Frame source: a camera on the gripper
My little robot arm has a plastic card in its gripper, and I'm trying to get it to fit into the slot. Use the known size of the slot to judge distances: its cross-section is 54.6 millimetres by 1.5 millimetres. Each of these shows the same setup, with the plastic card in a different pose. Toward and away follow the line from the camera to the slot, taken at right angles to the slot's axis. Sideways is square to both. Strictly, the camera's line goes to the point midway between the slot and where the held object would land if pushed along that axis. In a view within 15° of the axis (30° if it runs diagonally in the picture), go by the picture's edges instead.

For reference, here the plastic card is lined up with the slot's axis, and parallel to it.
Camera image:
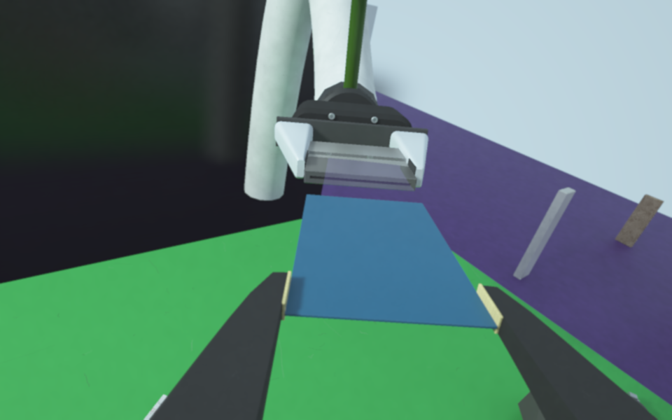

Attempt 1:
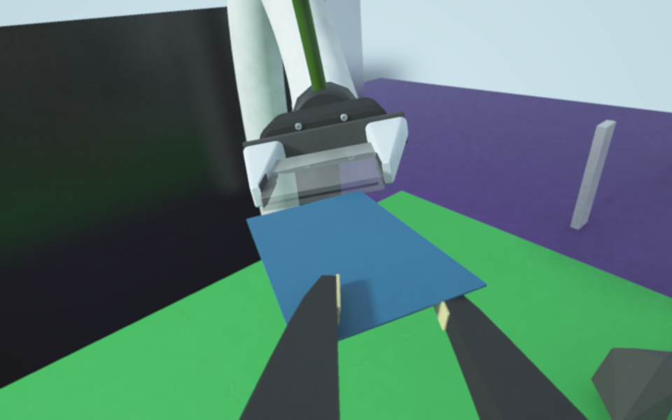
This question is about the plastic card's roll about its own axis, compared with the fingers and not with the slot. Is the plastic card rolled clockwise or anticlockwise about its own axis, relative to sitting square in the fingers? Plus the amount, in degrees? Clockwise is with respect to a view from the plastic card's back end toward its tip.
anticlockwise, 12°
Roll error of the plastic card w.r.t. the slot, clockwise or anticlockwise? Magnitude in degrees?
clockwise, 4°
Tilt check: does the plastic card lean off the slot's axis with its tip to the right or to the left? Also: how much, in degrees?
left, 20°

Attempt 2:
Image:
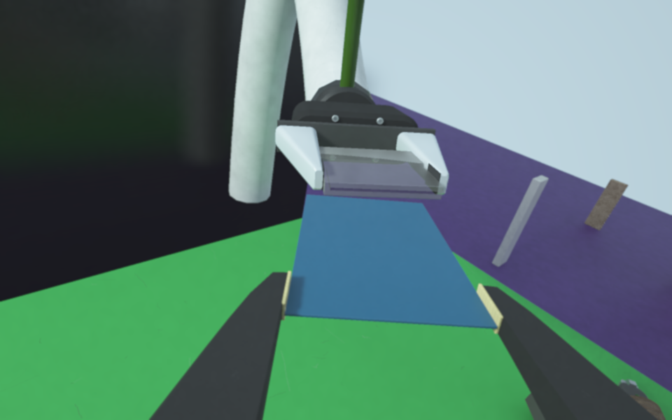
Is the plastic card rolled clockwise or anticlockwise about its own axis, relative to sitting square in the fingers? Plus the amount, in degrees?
0°
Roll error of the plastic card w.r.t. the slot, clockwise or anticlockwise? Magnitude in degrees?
clockwise, 1°
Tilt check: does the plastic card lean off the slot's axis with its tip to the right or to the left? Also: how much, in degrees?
right, 3°

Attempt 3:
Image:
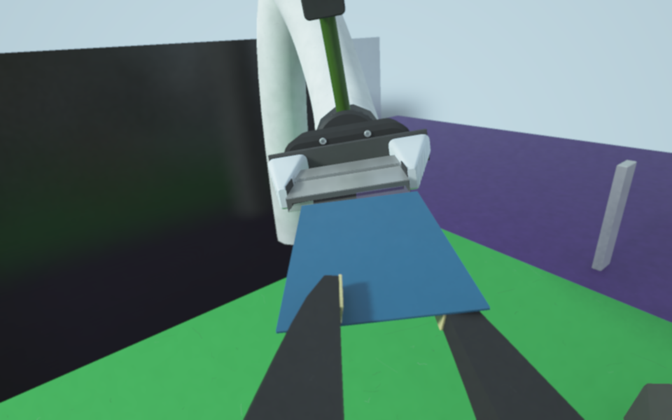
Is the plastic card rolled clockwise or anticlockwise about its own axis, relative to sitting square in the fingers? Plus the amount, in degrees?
anticlockwise, 12°
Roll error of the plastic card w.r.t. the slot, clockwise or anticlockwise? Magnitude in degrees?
clockwise, 2°
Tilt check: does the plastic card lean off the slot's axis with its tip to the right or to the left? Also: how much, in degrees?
left, 2°

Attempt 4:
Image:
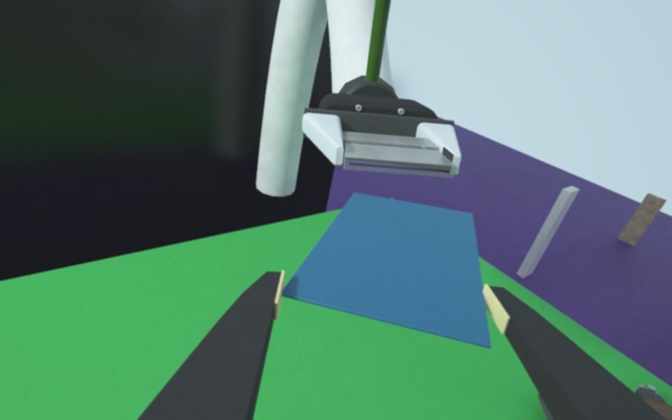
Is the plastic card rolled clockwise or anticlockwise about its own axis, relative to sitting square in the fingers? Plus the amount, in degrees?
0°
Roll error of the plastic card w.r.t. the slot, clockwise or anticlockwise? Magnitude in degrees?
0°
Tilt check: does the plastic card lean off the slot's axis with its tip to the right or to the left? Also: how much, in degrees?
right, 14°

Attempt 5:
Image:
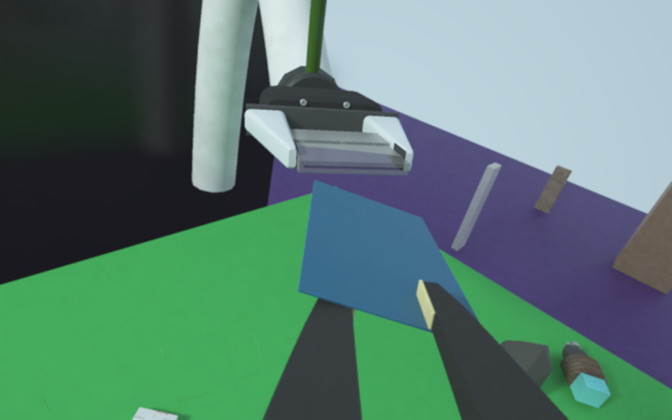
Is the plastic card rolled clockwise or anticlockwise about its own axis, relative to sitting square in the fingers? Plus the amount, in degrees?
clockwise, 16°
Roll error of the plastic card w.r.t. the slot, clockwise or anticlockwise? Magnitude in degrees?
clockwise, 16°
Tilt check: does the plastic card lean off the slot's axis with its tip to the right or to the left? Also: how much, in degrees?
right, 10°
